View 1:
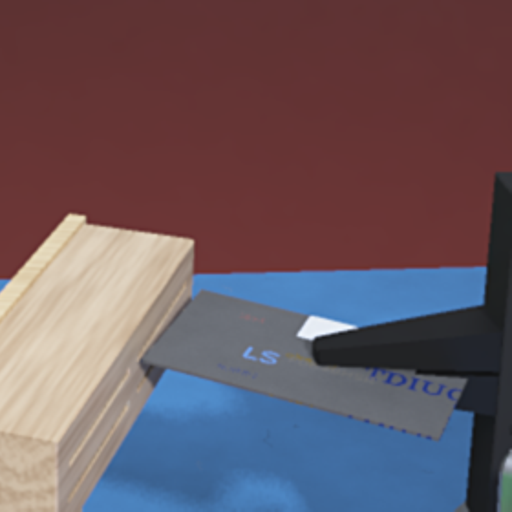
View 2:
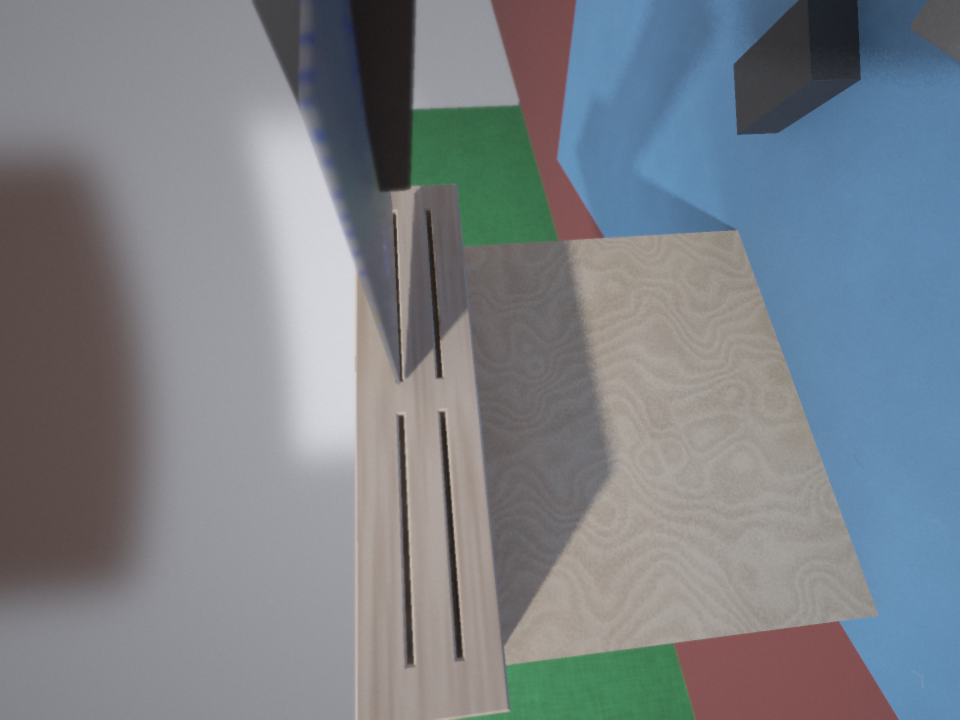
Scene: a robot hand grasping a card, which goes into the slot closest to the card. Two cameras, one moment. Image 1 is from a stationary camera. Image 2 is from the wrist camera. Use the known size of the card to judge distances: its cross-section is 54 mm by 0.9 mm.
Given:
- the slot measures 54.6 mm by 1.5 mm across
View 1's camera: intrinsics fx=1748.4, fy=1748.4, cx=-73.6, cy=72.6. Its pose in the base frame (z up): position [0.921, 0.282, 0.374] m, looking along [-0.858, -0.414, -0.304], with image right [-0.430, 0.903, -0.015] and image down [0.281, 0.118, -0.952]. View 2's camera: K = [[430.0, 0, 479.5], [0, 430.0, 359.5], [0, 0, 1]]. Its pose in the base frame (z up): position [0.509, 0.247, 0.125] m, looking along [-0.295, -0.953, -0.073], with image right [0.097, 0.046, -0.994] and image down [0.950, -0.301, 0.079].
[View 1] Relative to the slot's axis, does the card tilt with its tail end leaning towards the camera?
yes

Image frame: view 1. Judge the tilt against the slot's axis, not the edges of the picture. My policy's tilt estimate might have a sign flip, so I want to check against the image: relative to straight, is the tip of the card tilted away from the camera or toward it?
The tip is tilted away from the camera.

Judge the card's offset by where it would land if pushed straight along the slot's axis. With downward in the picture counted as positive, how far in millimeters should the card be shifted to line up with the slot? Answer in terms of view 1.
-0.8 mm

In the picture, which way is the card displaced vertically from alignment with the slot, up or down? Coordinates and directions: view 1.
Down

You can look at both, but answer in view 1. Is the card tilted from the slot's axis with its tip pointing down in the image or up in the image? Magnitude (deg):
up, 5°

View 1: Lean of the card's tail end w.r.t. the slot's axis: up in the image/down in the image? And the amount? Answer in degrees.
down, 5°

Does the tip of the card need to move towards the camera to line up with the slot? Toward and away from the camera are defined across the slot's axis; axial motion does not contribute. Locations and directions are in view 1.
no

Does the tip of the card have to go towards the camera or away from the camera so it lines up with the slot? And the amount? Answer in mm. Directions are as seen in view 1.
away, 1.8 mm
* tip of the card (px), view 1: (172, 323)
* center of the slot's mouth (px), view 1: (162, 319)
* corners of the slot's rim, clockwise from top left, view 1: (185, 283), (184, 287), (138, 358), (138, 354)
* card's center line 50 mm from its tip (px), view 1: (334, 365)
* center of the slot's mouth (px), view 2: (396, 289)
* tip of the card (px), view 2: (394, 289)
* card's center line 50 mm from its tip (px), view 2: (369, 157)
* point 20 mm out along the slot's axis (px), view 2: (384, 247)
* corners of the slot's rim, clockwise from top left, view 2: (391, 213), (395, 213), (402, 377), (396, 377)
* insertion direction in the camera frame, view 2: [-0.04, 0.35, 0.94]
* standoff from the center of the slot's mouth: 3.5 mm
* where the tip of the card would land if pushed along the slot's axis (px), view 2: (396, 295)
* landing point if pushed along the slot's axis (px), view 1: (161, 322)

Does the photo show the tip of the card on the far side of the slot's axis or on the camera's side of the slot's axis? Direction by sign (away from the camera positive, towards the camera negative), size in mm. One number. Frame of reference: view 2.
-1.9

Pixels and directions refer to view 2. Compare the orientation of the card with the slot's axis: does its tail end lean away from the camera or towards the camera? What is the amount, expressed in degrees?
towards, 5°
